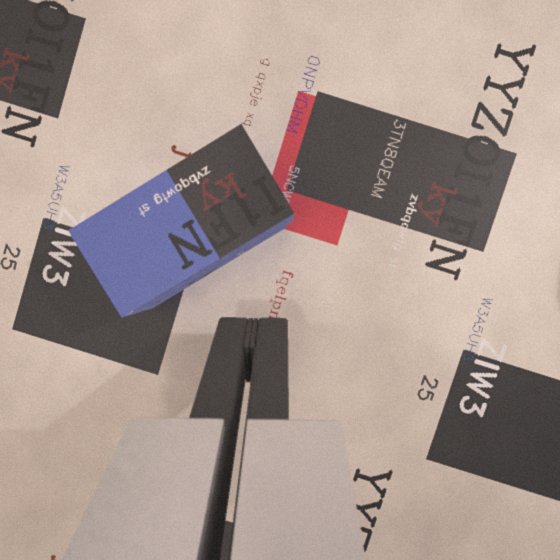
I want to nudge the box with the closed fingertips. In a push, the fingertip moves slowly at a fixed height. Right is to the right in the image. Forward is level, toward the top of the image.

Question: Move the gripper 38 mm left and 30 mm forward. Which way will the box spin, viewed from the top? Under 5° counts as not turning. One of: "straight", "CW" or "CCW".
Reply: CW
